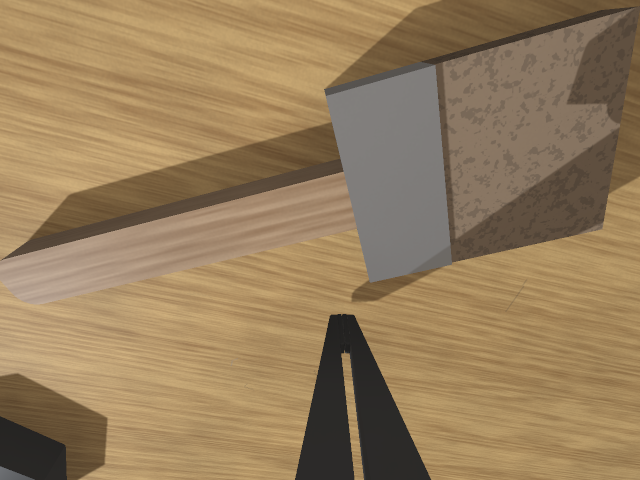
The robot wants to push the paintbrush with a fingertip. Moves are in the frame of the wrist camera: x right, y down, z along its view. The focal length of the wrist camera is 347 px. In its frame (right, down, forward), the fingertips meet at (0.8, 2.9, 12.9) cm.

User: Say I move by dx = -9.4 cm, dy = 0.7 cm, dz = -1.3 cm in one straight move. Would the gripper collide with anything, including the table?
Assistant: No.
